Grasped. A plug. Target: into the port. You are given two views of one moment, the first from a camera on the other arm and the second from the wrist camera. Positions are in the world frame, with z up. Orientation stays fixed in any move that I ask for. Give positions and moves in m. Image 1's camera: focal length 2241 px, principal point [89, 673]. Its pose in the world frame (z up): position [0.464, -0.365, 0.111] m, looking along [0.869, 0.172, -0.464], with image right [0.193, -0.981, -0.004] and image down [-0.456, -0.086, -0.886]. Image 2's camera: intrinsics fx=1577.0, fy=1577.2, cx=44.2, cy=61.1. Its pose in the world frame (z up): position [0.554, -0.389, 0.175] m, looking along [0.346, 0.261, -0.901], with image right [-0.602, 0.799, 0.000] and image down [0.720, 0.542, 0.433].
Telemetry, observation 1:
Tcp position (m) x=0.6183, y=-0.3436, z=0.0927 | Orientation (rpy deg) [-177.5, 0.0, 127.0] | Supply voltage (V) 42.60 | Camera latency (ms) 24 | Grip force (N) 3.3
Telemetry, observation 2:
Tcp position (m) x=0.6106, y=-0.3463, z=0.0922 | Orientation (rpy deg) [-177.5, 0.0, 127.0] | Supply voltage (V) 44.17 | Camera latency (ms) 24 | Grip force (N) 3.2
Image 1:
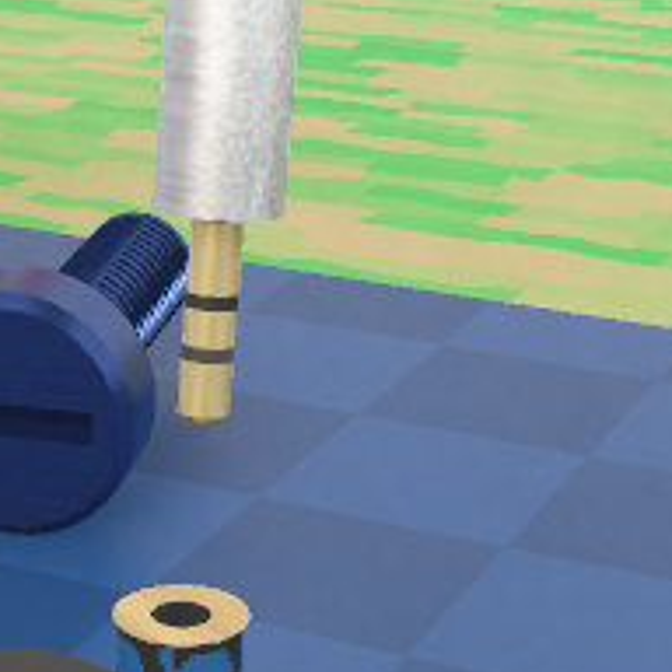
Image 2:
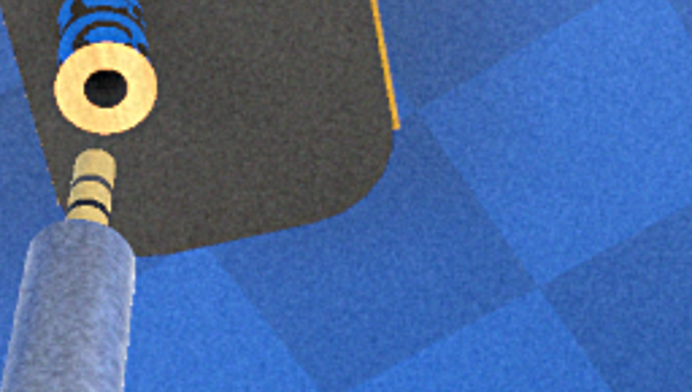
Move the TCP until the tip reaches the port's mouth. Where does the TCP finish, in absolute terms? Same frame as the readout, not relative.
x=0.6098, y=-0.3452, z=0.0778
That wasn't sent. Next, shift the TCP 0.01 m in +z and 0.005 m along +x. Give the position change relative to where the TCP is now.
x=0.0050, y=0.0000, z=0.0100
